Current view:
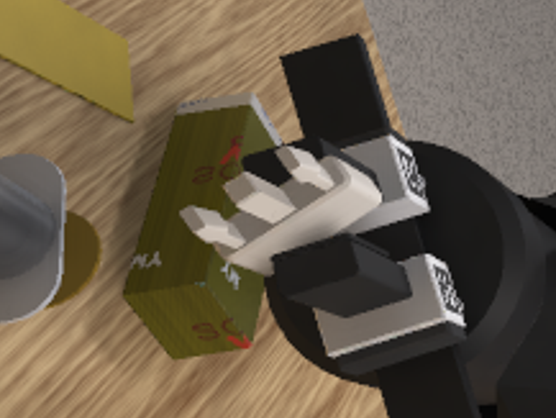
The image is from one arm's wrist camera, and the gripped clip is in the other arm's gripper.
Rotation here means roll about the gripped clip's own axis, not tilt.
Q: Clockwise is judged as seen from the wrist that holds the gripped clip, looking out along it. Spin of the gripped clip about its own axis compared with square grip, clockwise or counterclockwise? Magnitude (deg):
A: 17° clockwise
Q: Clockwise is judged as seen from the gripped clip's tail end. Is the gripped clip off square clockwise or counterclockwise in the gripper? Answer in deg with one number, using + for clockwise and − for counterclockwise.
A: 17
